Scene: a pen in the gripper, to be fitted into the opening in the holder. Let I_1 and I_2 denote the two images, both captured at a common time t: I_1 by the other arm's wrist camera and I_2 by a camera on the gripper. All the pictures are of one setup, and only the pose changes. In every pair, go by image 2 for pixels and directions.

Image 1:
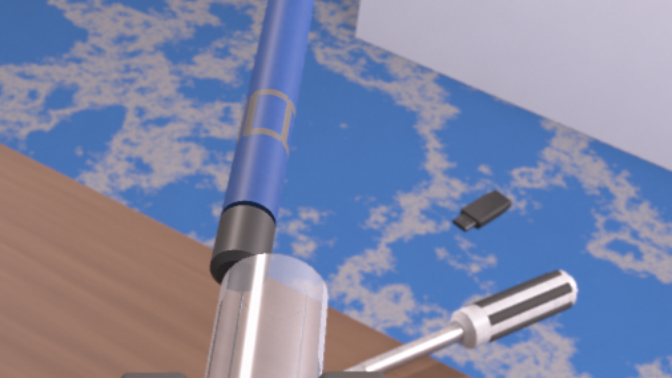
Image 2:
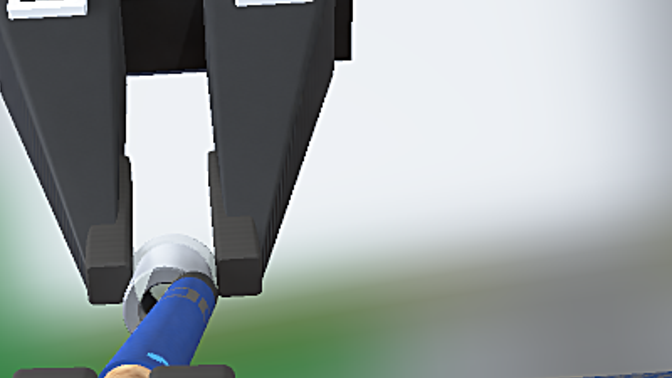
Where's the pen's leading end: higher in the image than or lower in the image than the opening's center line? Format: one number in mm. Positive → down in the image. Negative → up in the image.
-2.7
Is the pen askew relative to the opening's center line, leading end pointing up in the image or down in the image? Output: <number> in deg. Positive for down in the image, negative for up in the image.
4
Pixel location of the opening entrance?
(165, 310)
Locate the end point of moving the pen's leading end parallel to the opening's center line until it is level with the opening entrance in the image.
(194, 294)
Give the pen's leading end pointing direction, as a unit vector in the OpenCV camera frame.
[0.05, -0.16, 0.99]

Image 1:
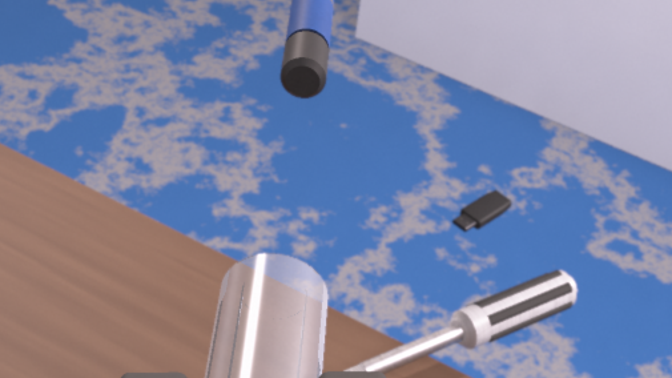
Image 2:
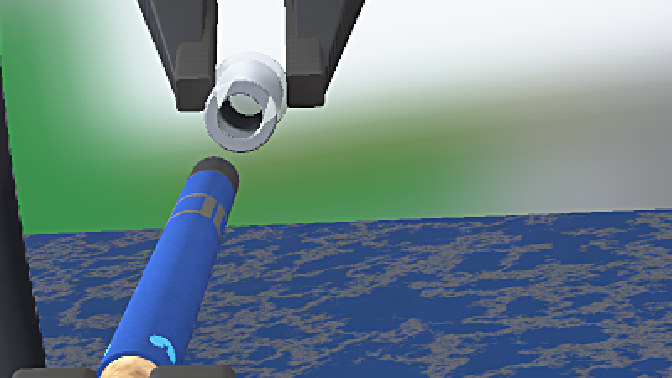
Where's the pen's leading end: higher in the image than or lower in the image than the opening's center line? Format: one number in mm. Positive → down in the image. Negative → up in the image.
0.0
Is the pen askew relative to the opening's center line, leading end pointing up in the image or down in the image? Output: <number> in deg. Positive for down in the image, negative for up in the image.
0
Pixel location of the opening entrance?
(240, 116)
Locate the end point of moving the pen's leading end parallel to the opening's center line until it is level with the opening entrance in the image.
(239, 117)
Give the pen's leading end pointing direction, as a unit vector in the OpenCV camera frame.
[0.09, -0.35, 0.93]

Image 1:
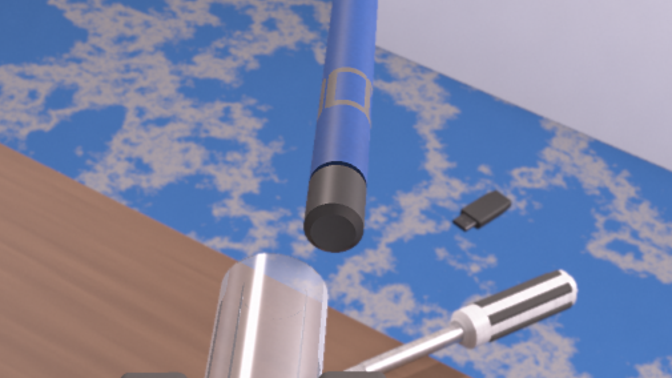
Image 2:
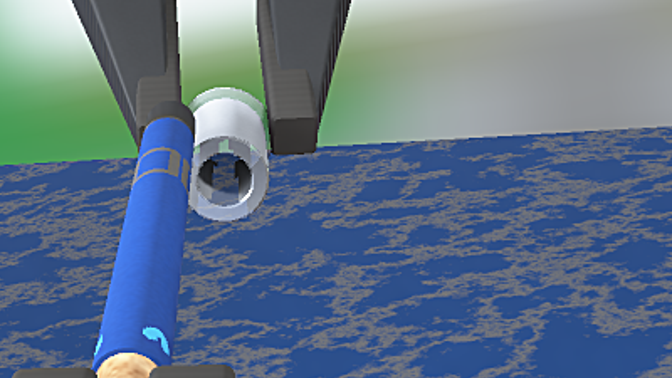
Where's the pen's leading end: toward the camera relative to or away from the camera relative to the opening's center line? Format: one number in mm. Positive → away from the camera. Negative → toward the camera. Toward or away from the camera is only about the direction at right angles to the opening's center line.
-8.6
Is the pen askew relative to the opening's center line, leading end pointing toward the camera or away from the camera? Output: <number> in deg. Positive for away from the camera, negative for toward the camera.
-2
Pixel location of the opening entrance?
(224, 180)
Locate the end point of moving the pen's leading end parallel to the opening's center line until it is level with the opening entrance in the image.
(171, 122)
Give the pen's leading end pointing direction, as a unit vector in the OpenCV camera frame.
[0.01, -0.43, 0.90]
